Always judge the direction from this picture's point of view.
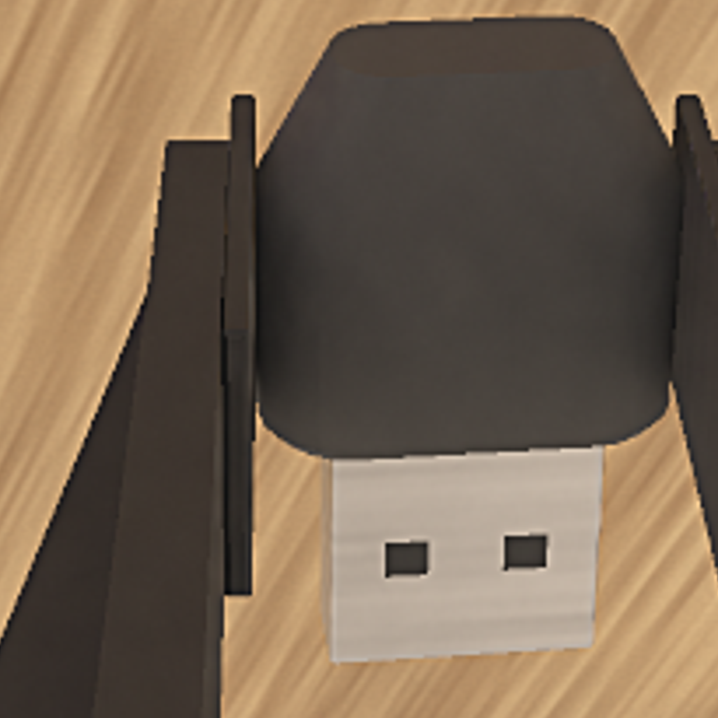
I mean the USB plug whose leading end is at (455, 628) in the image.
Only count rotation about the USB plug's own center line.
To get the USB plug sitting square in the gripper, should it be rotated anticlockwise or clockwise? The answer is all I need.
clockwise
